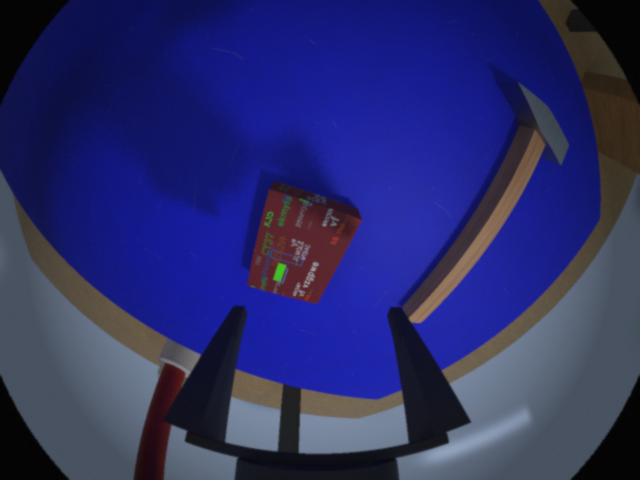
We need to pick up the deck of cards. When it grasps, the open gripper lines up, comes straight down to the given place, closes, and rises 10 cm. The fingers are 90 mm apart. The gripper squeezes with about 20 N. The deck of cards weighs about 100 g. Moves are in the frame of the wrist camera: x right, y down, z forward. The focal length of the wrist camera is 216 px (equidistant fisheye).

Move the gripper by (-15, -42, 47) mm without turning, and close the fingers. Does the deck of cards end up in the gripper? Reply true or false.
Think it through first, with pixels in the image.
Open fingertips: (246, 242) and (354, 243)
Their height above the table: 11 mm
Way in: clear.
The fingers overlap it by 8 mm from their tips.
Width at the pads: 76 mm
Once gripped, the pads press on it about 20° from head-on.
Weight: about 100 g
Center of mass: (297, 250), 9 mm horizontally from the middle of where it's gripped
The pads can hold that.
Answer: true
